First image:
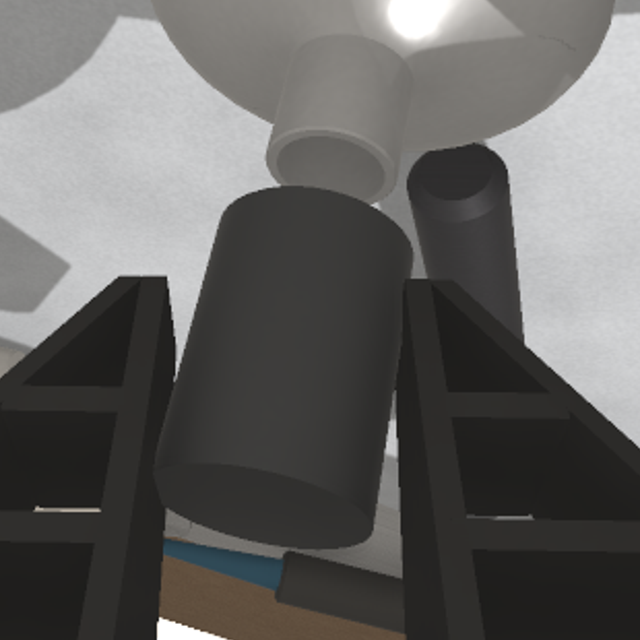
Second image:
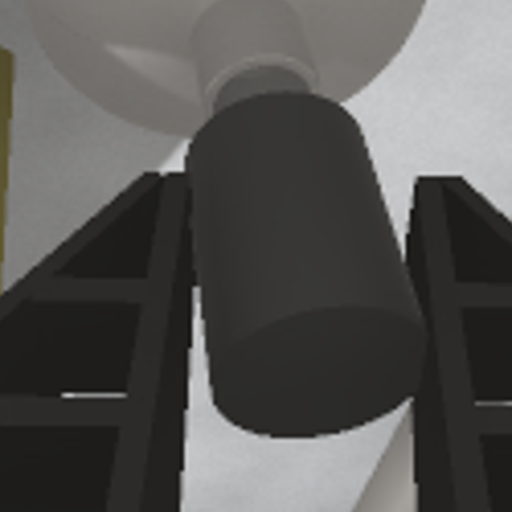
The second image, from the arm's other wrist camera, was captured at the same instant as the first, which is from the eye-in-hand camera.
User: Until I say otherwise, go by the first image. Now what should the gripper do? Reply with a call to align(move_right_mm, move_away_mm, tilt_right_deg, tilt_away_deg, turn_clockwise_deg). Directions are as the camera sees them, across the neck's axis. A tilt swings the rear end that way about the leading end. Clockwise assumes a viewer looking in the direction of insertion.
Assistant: align(-0.1, 0.0, 0, 0, 0)
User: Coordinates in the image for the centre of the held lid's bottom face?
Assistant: (315, 242)
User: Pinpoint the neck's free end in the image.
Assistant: (330, 171)
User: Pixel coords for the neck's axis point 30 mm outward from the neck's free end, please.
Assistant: (244, 564)
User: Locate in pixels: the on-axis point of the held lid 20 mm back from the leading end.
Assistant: (259, 509)
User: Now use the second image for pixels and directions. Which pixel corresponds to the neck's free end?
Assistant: (263, 105)
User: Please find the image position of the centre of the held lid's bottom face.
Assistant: (275, 159)
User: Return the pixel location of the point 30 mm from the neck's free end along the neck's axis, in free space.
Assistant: (337, 423)
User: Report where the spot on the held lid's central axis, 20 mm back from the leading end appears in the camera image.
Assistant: (323, 376)
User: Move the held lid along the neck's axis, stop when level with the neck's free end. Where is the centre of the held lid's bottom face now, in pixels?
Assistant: (262, 105)
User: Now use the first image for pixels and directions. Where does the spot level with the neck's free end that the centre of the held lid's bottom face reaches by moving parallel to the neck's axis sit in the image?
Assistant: (331, 171)
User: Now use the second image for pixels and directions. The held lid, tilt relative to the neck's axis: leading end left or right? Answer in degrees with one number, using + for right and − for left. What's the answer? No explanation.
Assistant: 0.4
